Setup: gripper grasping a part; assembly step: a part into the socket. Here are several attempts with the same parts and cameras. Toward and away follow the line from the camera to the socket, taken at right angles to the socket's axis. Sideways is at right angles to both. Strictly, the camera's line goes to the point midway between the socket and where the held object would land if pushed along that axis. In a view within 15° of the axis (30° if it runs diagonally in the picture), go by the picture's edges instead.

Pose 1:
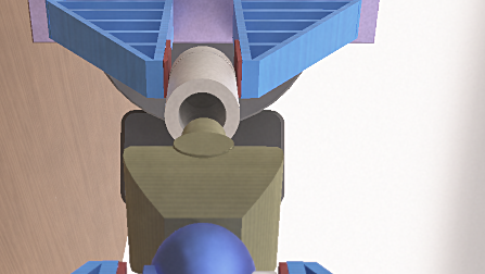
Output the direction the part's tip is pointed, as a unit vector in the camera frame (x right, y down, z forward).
[0.01, -0.52, 0.85]
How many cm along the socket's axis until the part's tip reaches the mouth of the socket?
1.12 cm

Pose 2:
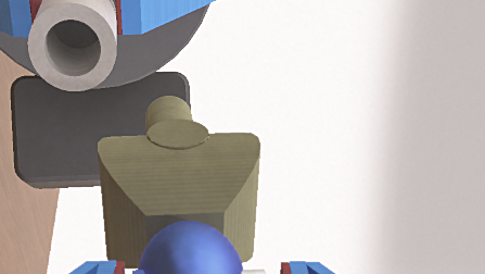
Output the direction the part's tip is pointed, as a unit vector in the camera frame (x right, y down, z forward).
[-0.09, -0.60, 0.80]
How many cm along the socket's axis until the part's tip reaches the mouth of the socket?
0.05 cm

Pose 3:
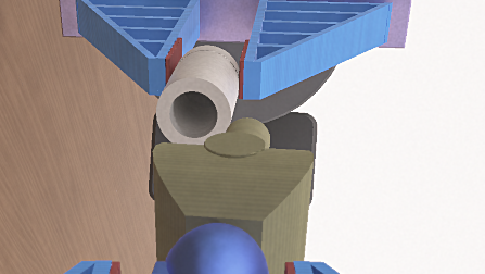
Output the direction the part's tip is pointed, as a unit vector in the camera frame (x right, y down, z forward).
[0.15, -0.52, 0.84]
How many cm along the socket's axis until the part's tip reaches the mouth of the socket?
1.00 cm

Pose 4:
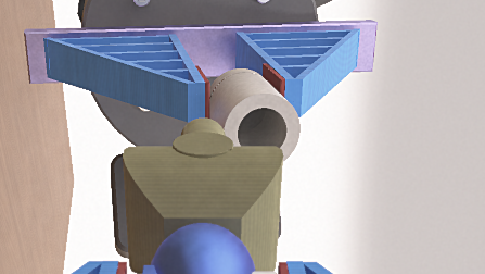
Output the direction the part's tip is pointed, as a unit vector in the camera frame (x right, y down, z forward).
[0.01, -0.52, 0.85]
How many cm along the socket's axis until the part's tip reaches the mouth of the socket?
0.30 cm

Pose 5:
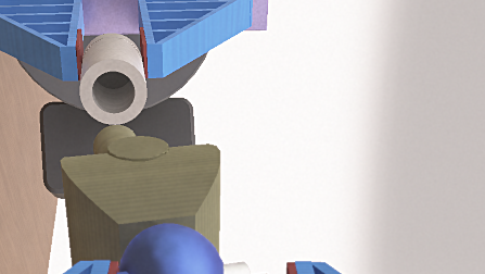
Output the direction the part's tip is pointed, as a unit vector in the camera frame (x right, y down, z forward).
[-0.24, -0.49, 0.83]
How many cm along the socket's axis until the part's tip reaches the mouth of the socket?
3.24 cm

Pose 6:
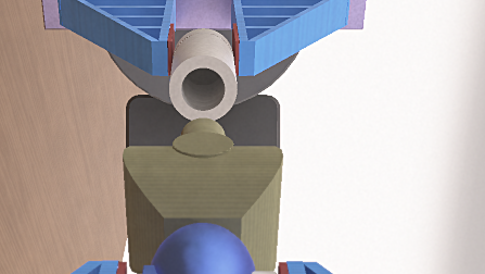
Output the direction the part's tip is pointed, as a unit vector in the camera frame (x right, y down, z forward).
[0.01, -0.52, 0.85]
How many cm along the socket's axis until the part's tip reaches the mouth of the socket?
2.84 cm

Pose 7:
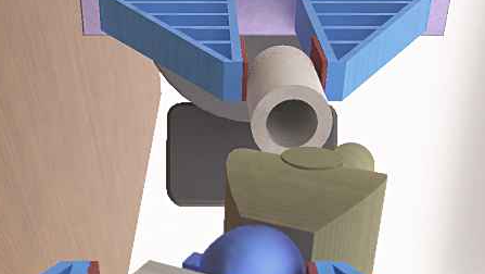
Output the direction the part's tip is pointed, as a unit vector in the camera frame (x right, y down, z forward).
[0.45, -0.42, 0.79]
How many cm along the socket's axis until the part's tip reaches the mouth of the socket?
0.66 cm

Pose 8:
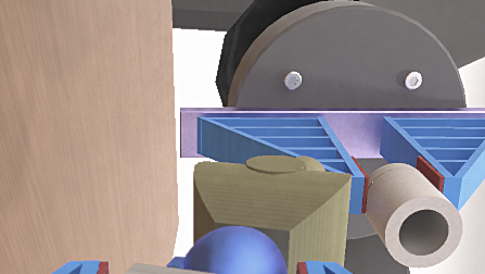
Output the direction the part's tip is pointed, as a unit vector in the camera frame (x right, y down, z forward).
[0.32, -0.38, 0.87]
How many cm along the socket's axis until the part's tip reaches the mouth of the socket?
0.14 cm
